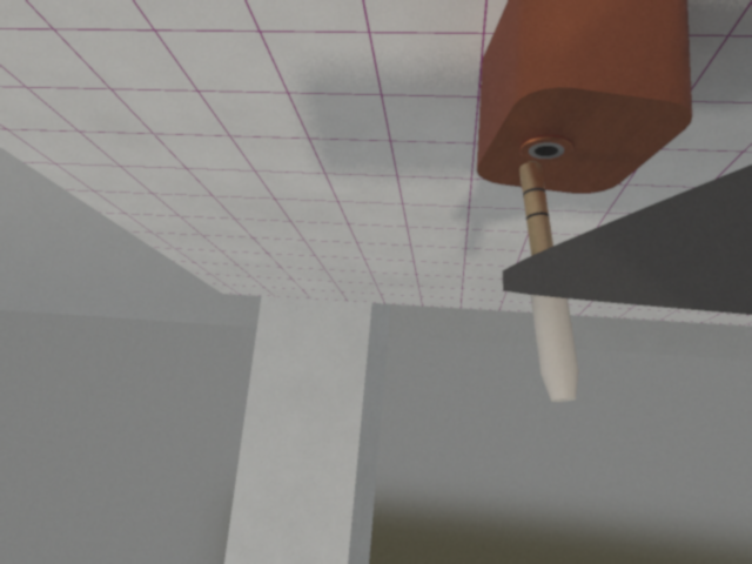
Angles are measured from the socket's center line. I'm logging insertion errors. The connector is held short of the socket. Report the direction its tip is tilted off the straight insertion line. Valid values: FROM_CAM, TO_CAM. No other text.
FROM_CAM

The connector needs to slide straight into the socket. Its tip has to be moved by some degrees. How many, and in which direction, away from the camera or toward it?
3 degrees, toward the camera.

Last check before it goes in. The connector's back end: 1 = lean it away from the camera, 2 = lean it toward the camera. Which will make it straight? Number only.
1

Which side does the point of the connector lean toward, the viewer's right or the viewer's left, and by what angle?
The viewer's left, 9°

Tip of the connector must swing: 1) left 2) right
2

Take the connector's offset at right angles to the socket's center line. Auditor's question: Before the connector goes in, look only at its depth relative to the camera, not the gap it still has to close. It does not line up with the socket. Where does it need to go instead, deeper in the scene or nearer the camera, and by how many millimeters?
Nearer the camera, 1 mm

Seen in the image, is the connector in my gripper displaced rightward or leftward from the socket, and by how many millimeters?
Leftward, 4 mm

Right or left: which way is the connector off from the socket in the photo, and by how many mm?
Left, 4 mm
